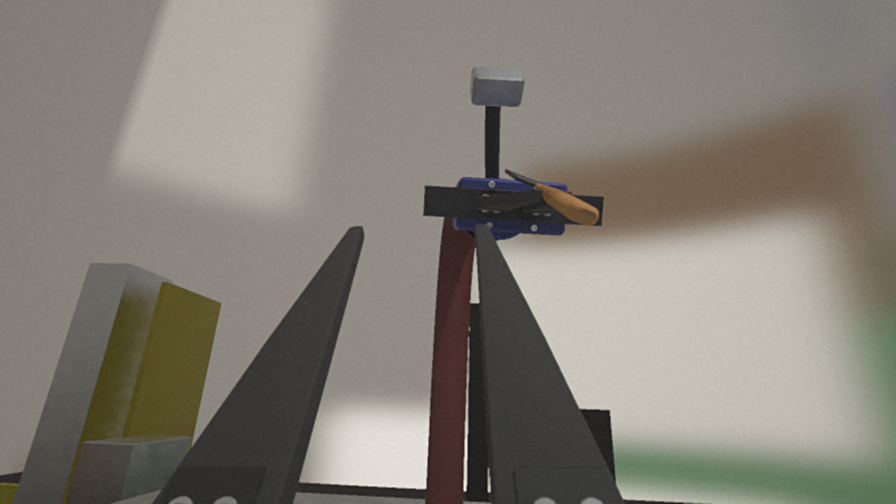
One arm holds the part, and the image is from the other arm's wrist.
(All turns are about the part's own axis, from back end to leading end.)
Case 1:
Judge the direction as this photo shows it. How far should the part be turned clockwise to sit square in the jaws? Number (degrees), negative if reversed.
-17.2
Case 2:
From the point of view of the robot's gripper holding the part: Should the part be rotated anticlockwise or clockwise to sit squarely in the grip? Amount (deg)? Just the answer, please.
clockwise, 17.2°
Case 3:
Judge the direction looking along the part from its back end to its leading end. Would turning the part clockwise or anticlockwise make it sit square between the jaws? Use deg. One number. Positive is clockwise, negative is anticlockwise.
+17.2
